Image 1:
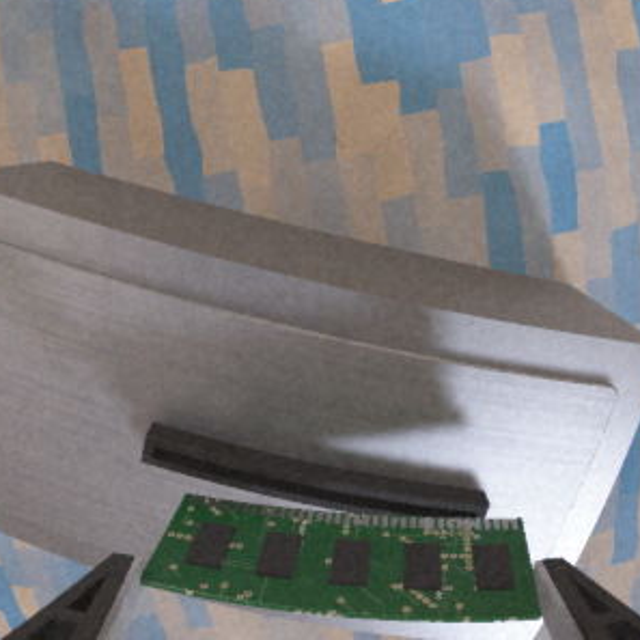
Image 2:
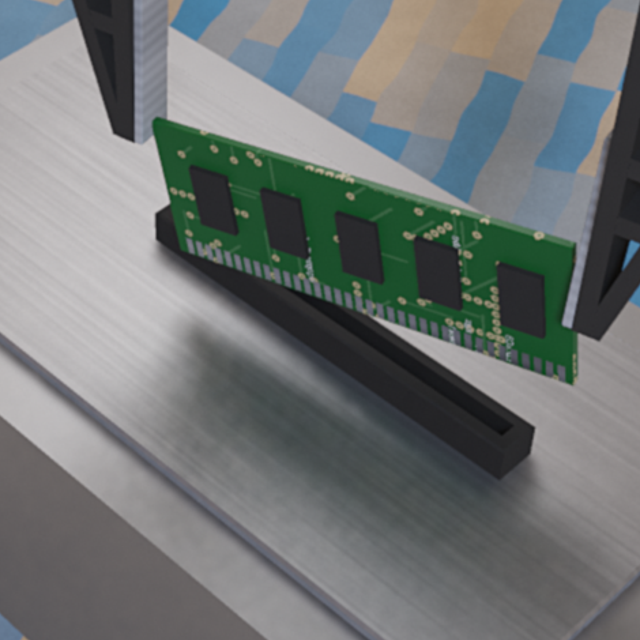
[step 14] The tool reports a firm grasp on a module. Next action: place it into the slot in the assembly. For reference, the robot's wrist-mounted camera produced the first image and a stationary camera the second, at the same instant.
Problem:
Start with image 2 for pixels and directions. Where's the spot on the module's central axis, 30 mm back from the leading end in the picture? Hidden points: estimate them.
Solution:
(348, 178)
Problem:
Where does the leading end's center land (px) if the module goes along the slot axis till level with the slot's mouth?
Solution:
(364, 336)
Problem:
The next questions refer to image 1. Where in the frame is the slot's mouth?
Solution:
(317, 493)
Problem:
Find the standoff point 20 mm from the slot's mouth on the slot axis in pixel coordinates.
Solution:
(316, 544)
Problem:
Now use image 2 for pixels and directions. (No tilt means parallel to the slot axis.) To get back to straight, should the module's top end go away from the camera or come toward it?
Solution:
Away
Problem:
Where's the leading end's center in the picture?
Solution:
(366, 311)
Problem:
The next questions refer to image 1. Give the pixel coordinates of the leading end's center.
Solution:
(351, 515)
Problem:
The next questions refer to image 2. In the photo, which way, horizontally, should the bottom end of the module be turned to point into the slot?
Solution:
Left
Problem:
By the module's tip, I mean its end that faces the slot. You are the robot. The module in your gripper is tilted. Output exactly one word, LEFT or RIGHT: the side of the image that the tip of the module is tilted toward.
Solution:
RIGHT
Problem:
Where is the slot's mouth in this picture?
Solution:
(332, 311)
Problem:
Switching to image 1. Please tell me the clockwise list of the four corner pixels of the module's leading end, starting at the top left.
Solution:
(192, 493), (515, 517), (513, 522), (193, 498)
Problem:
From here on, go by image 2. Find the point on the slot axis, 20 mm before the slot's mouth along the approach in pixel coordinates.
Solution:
(337, 225)
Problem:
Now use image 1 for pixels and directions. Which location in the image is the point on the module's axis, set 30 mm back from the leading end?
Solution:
(335, 613)
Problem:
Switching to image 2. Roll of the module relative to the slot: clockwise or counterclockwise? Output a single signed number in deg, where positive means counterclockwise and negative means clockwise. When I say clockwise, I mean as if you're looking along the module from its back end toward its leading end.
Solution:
12
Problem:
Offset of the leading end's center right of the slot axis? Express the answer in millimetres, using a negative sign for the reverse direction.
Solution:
6
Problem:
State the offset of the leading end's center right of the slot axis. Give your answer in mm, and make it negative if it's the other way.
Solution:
6
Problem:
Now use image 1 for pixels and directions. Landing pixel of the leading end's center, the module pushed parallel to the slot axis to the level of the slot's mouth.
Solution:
(350, 501)
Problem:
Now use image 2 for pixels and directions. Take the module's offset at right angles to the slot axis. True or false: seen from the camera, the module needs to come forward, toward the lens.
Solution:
False
